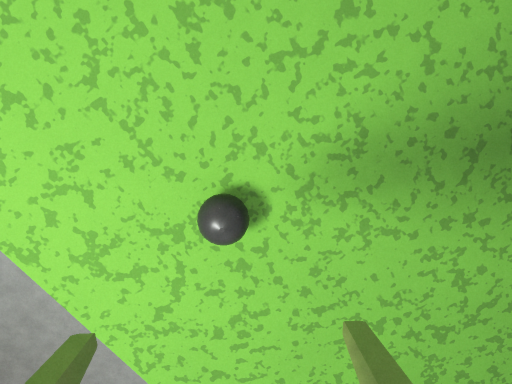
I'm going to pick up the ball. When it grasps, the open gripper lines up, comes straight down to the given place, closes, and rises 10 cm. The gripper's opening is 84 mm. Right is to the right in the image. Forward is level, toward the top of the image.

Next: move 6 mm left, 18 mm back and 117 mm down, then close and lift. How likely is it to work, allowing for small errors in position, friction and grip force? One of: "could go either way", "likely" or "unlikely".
could go either way

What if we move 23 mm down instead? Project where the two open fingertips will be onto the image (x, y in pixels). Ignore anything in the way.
(121, 297) and (326, 288)

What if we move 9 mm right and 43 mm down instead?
(157, 270) and (334, 262)
